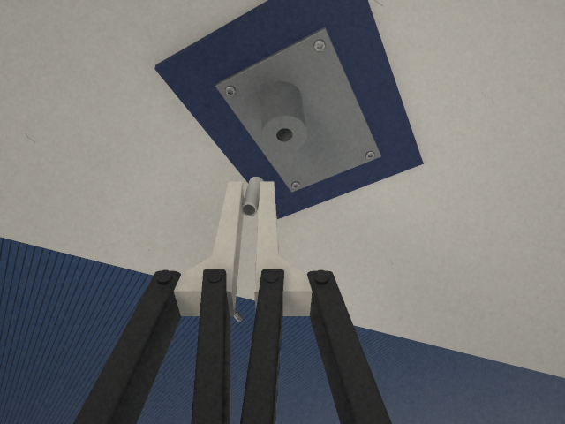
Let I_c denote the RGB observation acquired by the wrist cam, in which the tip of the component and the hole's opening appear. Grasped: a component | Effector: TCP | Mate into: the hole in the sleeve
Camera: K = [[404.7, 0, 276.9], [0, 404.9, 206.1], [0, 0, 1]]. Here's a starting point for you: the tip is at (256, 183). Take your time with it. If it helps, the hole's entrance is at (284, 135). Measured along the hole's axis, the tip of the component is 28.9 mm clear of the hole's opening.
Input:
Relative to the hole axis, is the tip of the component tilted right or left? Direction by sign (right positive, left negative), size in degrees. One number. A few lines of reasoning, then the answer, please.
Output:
Tip at (256, 183)
10 mm back along its center line: (252, 196)
If it were straight, that would be at (256, 200)
The difference has a component of 3.6 px left
At about 2.48 px/mm, that's 3.6 / 2.48 = 1.5 mm
Its tail end leans asin(1.5 / 10) = 9° that way, so its tip points right
Answer: +9
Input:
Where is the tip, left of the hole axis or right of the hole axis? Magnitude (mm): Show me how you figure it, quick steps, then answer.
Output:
Tip at (256, 183), hole at (284, 135)
Gap along the axis ≈ 28.9 mm
Pushed straight in, it lands at (255, 140)
Its miss has a component of 29.0 px left
Scale that way ≈ 2.13 px/mm
Offset = 29.0 / 2.13 = 13.6 mm
Answer: 13.6 mm left
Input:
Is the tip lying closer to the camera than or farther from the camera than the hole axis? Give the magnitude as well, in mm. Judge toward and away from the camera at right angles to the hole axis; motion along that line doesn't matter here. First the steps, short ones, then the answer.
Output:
Tip at (256, 183), hole at (284, 135)
Gap along the axis ≈ 28.9 mm
Pushed straight in, it lands at (255, 140)
Its miss has a component of 3.7 px farther from the camera
Scale that way ≈ 1.72 px/mm
Offset = 3.7 / 1.72 = 2.2 mm
Answer: 2.2 mm farther
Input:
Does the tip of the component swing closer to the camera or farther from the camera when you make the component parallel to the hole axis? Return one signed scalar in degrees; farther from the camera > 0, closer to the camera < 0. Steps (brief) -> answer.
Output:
Tip at (256, 183)
10 mm back along its center line: (252, 196)
If it were straight, that would be at (256, 200)
The difference has a component of 3.7 px closer to the camera
At about 1.73 px/mm, that's 3.7 / 1.73 = 2.1 mm
Its tail end leans asin(2.1 / 10) = 12° that way, so its tip points farther from the camera
Answer: -12
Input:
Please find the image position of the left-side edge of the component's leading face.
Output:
(249, 182)
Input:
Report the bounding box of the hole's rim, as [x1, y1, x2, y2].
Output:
[276, 128, 292, 141]
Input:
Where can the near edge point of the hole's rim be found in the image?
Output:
(284, 128)
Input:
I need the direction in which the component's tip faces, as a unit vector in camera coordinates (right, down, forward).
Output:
[0.11, -0.57, 0.81]
